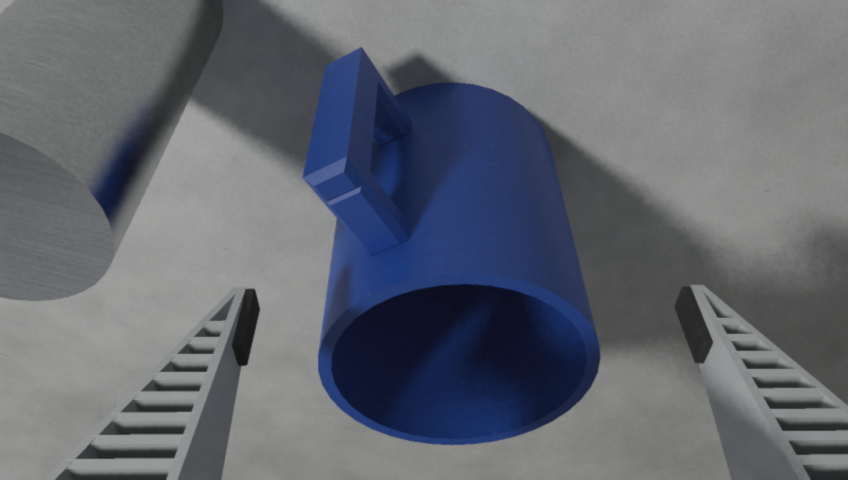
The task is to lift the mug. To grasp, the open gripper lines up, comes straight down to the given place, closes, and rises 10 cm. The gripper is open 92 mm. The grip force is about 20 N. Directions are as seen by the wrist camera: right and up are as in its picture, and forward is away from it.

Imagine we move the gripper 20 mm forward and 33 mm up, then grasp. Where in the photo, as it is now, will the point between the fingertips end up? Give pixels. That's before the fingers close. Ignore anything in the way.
(464, 158)

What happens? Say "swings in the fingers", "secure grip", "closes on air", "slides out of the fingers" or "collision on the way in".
secure grip

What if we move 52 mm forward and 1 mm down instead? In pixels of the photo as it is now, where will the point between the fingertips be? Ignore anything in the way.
(456, 284)

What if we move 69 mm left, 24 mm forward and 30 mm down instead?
(190, 405)
